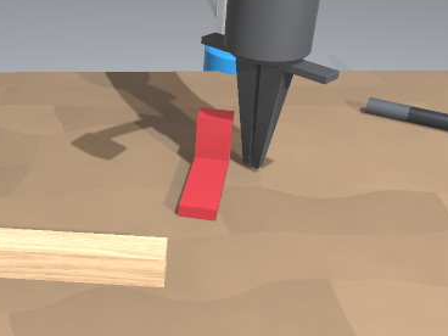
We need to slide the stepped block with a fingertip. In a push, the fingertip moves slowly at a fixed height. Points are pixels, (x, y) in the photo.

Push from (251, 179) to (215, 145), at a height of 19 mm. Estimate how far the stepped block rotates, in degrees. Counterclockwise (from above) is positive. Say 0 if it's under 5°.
20
